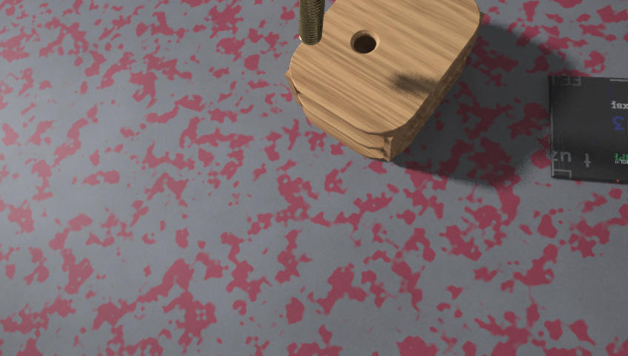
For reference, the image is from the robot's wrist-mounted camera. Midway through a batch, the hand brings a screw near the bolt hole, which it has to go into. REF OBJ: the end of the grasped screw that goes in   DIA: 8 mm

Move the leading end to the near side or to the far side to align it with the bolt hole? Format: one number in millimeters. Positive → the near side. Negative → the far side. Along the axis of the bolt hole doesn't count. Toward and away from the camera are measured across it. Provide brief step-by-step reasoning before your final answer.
Leading end at x=310, y=35, bolt hole at x=364, y=41
Gap along the axis ≈ 19.1 mm
Pushed straight in, it lands at x=318, y=66
Its miss has a component of 16.2 px to the near side
Scale that way ≈ 2.24 px/mm
Offset = 16.2 / 2.24 = 7.2 mm
=> -7.2
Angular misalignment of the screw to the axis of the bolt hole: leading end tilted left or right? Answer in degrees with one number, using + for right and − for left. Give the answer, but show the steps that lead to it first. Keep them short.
Leading end at x=310, y=35
10 mm back along its center line: x=311, y=16
If it were straight, that would be at x=305, y=16
The difference has a component of 5.8 px right
At about 3.14 px/mm, that's 5.8 / 3.14 = 1.8 mm
Its back end leans asin(1.8 / 10) = 10° that way, so its leading end points left
=> -10
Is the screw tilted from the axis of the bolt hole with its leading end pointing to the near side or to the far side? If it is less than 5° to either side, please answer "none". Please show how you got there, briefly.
Leading end at x=310, y=35
10 mm back along its center line: x=311, y=16
If it were straight, that would be at x=305, y=16
The difference has a component of 0.7 px to the near side
At about 2.62 px/mm, that's 0.7 / 2.62 = 0.3 mm
Its back end leans asin(0.3 / 10) = 2° that way, so its leading end points to the far side
=> none
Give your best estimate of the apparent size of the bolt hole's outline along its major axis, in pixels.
24 px
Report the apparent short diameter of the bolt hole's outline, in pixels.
20 px
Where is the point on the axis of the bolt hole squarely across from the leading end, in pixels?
x=363, y=8
